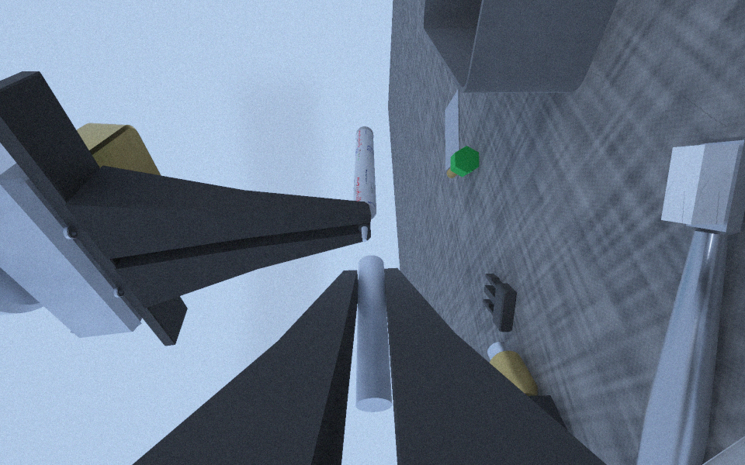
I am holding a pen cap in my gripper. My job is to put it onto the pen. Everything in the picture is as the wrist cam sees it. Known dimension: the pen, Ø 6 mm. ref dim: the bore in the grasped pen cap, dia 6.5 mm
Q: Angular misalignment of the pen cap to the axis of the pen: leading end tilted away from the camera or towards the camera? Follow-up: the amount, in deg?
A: 0°

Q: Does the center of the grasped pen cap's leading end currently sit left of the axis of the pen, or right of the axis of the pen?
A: Right

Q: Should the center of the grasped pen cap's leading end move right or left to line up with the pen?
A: Left

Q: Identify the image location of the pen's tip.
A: (364, 240)

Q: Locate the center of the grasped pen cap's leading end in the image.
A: (371, 263)

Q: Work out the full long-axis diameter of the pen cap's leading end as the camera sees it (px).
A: 25

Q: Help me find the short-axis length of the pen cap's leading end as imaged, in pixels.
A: 17

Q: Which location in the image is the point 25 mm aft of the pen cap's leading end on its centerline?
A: (372, 316)

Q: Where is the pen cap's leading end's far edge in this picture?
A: (371, 271)

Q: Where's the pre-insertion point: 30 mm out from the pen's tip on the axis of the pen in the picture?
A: (364, 295)

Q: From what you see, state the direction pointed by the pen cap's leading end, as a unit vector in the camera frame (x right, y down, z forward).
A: [-0.02, -0.67, 0.74]

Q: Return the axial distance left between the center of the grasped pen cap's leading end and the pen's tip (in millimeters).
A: 14.5

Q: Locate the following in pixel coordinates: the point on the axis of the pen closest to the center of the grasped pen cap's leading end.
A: (364, 264)

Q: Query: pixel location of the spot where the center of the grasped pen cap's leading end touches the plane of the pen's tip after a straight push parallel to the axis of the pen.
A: (370, 239)
